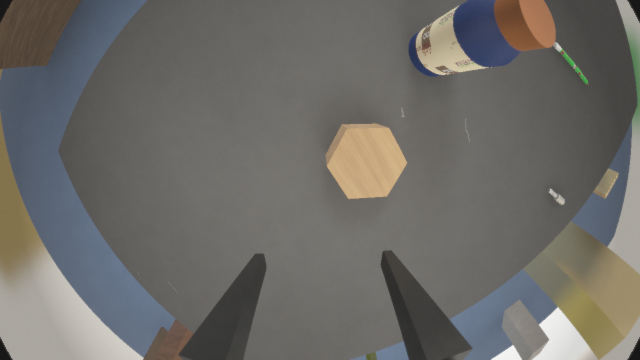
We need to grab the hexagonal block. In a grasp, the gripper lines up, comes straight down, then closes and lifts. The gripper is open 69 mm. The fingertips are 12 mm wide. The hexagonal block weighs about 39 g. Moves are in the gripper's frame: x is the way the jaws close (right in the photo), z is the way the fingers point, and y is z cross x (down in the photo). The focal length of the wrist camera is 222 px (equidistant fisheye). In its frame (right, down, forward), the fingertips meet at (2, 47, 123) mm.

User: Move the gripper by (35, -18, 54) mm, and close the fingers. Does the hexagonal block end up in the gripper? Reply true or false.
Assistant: false

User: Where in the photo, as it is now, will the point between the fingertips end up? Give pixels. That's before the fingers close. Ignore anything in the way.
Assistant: (367, 195)

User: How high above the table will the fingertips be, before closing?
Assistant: 16 mm
